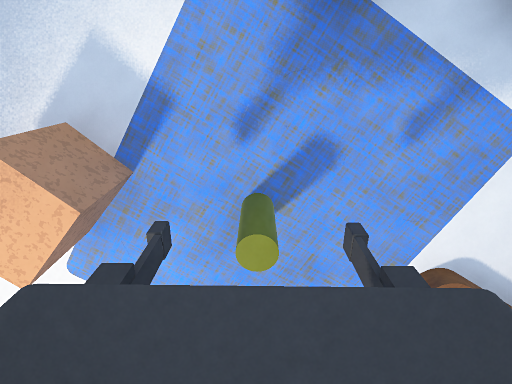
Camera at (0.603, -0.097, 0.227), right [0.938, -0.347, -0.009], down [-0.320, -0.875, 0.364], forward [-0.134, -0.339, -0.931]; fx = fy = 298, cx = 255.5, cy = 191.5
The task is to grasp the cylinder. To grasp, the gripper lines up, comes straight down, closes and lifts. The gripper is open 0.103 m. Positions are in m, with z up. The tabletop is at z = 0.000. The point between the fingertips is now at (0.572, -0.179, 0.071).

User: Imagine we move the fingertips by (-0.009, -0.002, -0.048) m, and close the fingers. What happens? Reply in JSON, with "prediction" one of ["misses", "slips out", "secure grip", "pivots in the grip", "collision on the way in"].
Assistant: {"prediction": "secure grip"}

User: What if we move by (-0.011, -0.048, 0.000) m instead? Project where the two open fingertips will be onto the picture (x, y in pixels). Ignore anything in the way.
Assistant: (189, 299) and (346, 301)
